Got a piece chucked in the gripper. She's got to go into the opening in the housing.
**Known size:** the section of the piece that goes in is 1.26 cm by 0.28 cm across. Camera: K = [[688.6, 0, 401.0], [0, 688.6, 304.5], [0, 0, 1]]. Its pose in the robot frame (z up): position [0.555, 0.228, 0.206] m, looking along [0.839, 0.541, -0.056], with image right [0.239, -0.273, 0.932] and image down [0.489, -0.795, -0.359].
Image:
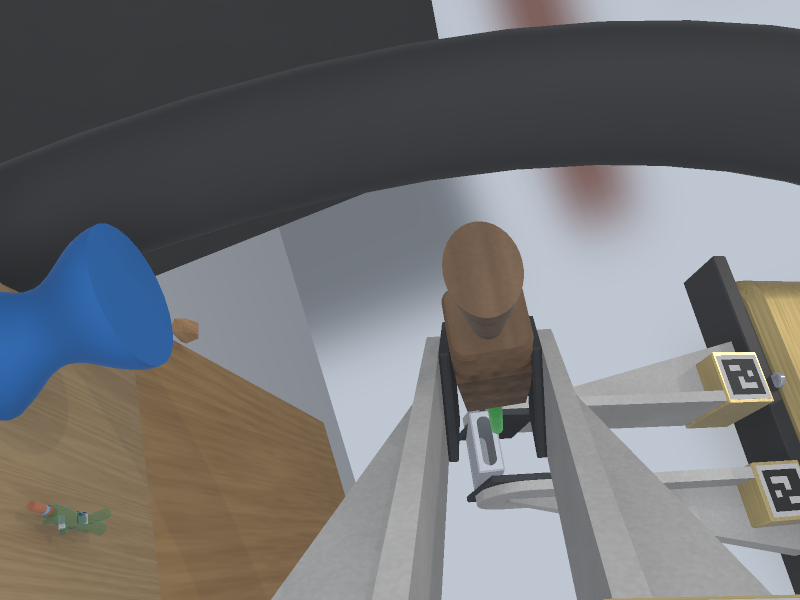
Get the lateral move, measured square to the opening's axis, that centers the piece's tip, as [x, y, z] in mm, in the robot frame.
[0.0, 0.1, 0.0]
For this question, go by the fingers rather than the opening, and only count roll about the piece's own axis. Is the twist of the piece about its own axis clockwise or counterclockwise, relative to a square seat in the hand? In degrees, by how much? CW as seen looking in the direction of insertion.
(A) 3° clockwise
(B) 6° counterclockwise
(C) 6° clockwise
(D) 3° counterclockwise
B
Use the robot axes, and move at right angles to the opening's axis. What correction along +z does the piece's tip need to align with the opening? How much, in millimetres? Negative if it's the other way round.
0
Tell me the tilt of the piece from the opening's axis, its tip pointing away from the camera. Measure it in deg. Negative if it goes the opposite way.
2
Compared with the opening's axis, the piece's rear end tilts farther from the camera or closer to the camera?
closer
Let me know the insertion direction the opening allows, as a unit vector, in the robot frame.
[0.98, 0.09, -0.17]
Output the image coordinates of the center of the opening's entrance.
x=486, y=440
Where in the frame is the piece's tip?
x=493, y=408
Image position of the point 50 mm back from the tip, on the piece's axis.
x=485, y=313
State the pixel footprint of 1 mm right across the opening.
3.8
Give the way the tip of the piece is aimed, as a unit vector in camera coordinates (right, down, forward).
[0.14, 0.46, 0.88]
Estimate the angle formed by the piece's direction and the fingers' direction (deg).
45°
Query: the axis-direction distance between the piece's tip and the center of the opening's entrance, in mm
25 mm
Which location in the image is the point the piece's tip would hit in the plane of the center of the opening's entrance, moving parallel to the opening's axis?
x=486, y=440
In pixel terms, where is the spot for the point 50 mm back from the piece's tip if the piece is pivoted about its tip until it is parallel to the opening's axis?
x=513, y=310
